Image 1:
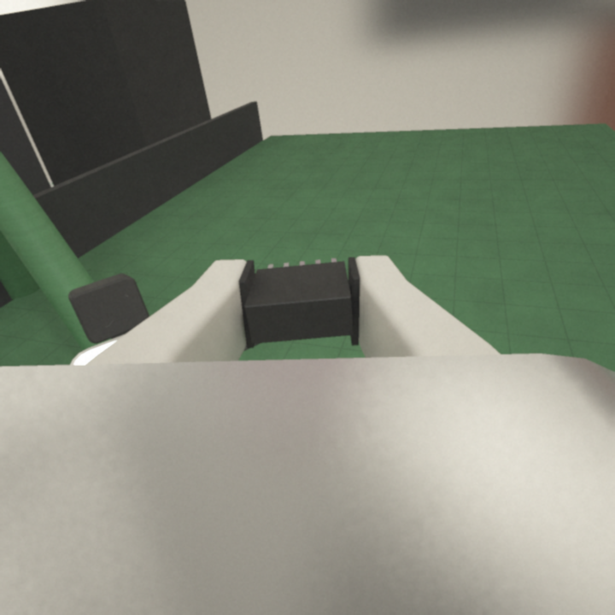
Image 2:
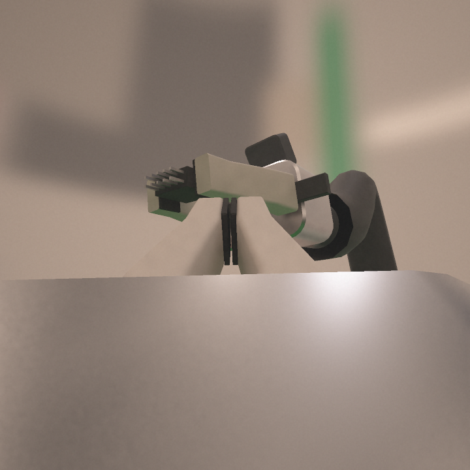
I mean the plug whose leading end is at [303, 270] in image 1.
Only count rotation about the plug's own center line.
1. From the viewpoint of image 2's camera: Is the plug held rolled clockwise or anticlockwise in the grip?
Clockwise
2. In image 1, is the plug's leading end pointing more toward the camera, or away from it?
Away
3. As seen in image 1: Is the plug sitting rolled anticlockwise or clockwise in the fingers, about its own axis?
Anticlockwise
